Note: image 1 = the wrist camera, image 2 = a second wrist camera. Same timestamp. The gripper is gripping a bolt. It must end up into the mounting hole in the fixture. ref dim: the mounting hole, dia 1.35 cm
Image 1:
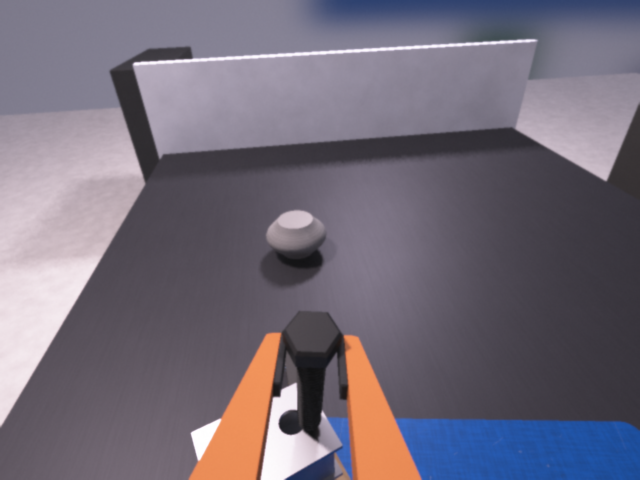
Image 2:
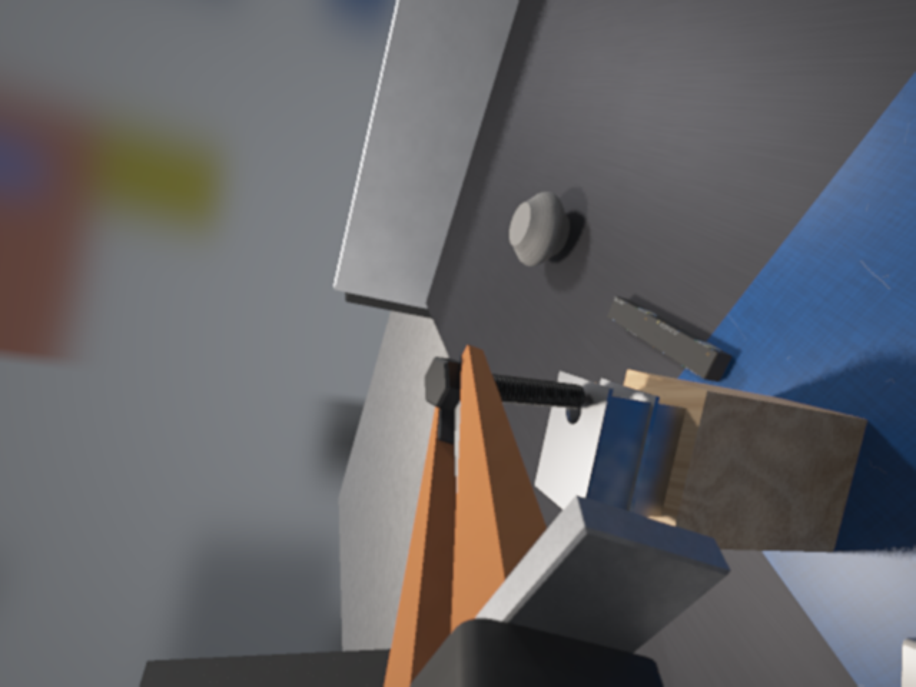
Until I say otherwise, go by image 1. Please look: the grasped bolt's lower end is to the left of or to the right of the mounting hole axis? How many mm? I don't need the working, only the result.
Right, 9 mm

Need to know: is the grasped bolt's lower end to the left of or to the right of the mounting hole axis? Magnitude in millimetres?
Right, 9 mm

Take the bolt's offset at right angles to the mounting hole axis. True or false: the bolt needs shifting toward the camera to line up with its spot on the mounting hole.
False

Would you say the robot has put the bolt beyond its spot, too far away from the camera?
No

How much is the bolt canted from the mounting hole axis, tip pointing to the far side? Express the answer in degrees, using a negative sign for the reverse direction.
9.7

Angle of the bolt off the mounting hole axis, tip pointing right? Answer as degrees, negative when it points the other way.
-2.6

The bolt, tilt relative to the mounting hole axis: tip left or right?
Left
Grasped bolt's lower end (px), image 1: [309, 418]
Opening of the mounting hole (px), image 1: [291, 421]
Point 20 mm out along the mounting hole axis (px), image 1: [288, 397]
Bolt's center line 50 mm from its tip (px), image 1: [311, 367]
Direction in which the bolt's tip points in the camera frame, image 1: [-0.03, 0.73, 0.68]
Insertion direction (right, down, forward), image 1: [0.04, 0.83, 0.56]
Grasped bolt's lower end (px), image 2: [577, 396]
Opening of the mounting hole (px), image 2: [573, 410]
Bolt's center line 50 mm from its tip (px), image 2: [488, 387]
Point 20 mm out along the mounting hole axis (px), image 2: [537, 405]
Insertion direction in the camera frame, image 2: [0.92, 0.17, 0.34]
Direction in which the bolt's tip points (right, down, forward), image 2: [0.86, 0.13, 0.50]
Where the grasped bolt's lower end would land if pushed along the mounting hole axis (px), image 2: [581, 397]
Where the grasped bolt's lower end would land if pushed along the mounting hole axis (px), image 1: [309, 421]

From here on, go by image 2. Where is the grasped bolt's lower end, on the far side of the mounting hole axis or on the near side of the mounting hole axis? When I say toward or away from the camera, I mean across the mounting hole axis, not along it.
Near side

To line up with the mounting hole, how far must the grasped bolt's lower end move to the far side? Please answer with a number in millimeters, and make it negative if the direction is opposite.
5
